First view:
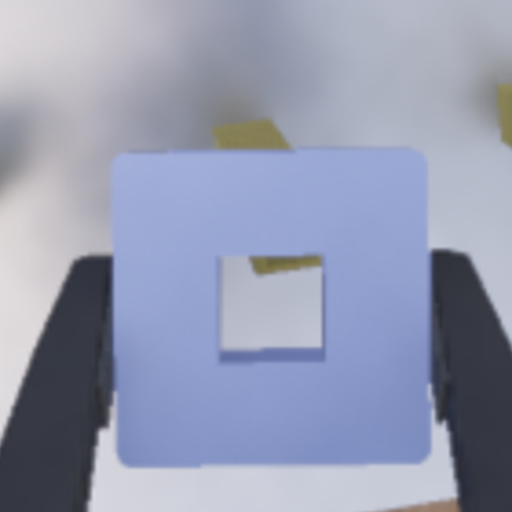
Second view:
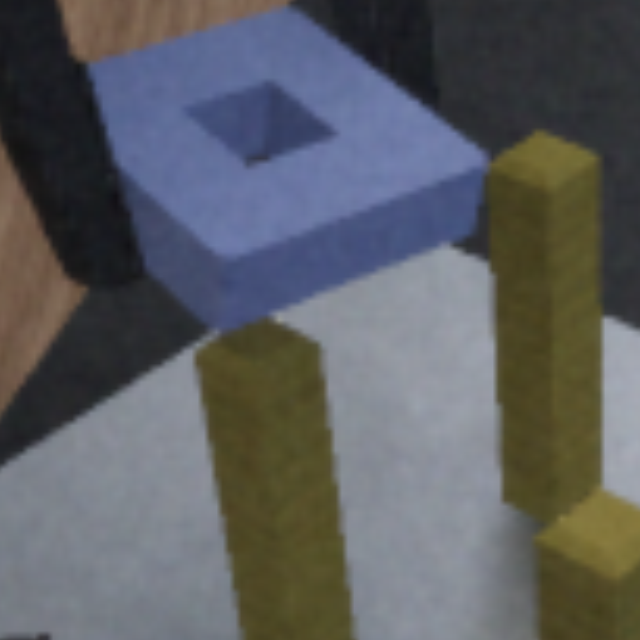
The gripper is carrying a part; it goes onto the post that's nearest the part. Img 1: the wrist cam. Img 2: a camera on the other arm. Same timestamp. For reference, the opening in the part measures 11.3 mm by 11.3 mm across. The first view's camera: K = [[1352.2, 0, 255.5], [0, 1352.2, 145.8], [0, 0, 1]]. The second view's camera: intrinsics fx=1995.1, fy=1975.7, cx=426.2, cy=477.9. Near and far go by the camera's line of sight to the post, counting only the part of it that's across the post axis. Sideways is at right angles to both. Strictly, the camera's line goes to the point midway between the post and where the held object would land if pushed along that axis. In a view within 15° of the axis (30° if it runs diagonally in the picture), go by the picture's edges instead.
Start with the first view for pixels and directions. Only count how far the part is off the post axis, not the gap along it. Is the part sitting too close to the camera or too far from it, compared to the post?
Too far
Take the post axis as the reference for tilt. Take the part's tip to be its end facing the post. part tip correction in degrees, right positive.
-2
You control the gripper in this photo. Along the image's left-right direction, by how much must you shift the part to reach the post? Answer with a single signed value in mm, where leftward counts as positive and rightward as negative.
-5.0 mm
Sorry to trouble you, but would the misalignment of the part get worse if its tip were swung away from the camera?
Yes
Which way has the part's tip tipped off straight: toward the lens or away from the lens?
Away from the lens, by 12°.
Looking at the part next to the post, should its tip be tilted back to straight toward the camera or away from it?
Its tip should be tilted back toward the camera.
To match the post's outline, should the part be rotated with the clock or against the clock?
against
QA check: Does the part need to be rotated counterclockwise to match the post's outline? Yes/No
Yes
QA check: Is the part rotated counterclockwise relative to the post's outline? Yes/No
No
